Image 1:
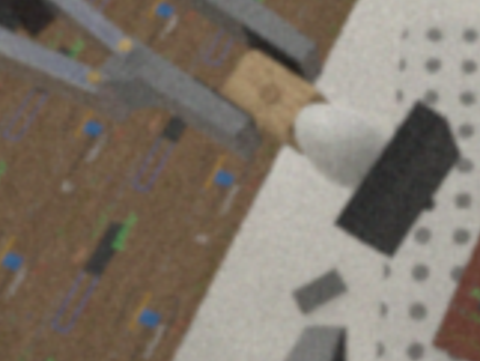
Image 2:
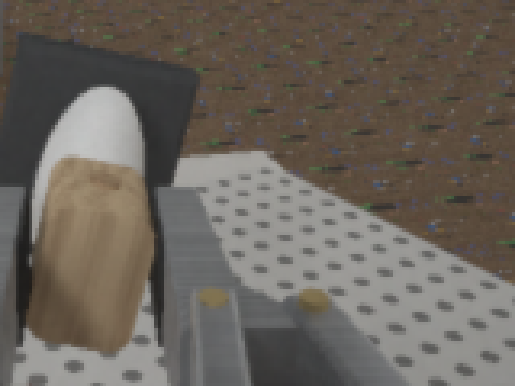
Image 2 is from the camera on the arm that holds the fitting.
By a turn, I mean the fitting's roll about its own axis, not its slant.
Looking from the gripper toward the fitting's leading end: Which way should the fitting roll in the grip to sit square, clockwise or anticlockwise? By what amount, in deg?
anticlockwise, 13°
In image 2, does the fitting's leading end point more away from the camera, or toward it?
away
